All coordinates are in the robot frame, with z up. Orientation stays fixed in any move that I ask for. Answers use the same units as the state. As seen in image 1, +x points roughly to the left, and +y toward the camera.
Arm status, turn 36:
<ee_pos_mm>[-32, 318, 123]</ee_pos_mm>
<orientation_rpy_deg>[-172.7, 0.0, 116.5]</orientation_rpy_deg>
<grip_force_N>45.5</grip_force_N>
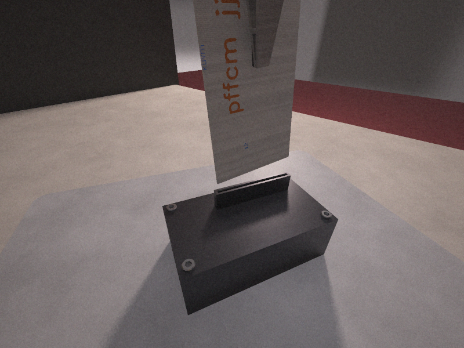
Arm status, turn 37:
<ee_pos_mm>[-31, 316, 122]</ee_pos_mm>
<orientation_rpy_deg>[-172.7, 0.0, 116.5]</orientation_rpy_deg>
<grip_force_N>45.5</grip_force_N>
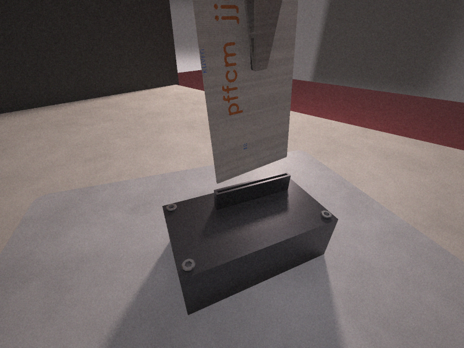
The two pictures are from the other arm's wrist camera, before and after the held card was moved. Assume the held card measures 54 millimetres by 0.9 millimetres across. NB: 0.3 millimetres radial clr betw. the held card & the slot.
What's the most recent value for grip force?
45.5 N
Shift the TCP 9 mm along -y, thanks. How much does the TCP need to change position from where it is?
[0, -9, 0]
